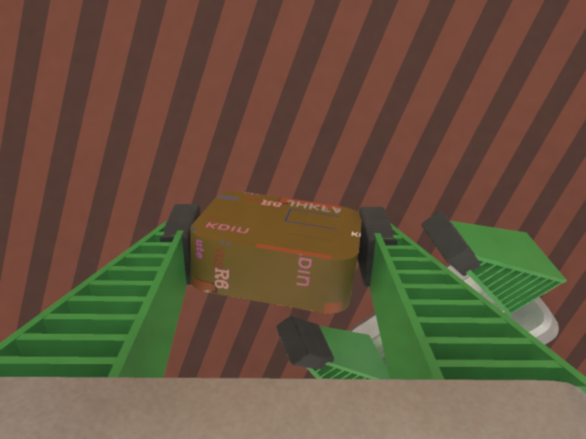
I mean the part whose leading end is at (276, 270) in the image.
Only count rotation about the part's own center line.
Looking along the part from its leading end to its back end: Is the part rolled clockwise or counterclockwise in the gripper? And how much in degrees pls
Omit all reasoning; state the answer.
Counterclockwise, 10°
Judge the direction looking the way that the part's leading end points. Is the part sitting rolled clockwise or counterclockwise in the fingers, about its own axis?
Clockwise
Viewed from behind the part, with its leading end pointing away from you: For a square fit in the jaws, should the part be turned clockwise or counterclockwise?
Counterclockwise
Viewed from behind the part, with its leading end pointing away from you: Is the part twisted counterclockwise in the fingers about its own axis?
No
